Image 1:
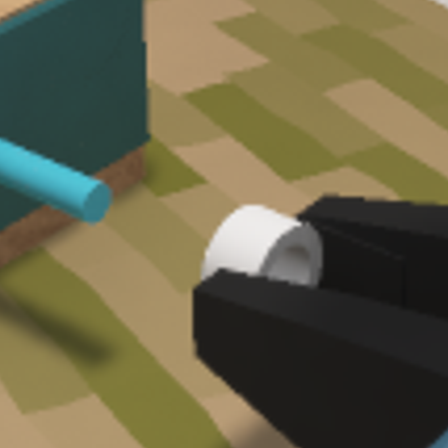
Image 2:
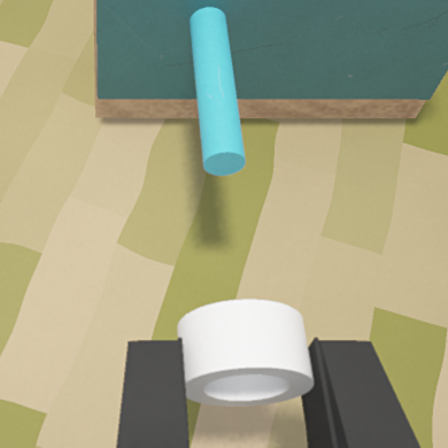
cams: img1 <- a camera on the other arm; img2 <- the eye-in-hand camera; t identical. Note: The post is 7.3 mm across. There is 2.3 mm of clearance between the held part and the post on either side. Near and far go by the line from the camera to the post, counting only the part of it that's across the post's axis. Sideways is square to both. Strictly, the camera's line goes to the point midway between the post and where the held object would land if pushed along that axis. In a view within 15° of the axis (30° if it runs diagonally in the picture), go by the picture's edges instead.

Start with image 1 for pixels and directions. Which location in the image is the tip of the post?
(97, 203)

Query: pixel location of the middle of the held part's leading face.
(236, 259)

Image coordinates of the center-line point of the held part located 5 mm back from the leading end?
(262, 270)

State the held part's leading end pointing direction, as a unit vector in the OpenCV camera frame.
[-0.67, -0.24, 0.71]

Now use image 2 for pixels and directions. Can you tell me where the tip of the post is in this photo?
(224, 164)

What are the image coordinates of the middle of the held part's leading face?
(239, 323)

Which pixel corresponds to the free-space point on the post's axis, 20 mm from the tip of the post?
(236, 268)

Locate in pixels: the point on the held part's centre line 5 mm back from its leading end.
(242, 356)

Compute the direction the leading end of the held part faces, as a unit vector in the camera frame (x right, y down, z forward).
[0.00, -0.83, 0.56]

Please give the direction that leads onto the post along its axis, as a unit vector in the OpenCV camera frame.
[0.00, -0.83, 0.56]

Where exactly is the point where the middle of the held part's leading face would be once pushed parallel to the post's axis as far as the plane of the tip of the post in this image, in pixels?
(220, 157)

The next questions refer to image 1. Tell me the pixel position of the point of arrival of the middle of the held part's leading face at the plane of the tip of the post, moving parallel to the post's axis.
(92, 195)

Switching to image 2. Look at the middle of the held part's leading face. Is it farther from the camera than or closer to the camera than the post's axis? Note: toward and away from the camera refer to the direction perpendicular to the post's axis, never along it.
closer

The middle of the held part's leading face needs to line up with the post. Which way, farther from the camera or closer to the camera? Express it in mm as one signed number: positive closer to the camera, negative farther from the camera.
-2.2
